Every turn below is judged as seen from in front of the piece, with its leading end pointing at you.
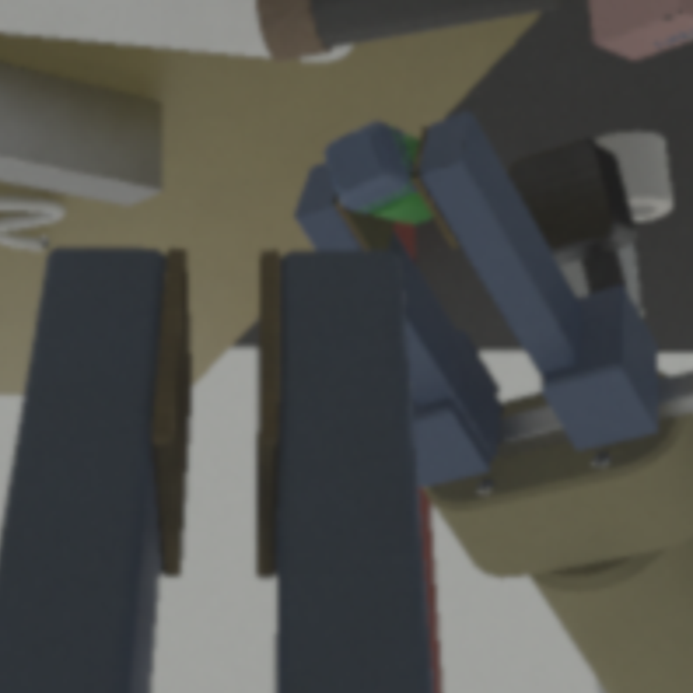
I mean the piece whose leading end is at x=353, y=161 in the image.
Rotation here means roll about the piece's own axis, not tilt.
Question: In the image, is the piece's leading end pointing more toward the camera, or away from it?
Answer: Toward
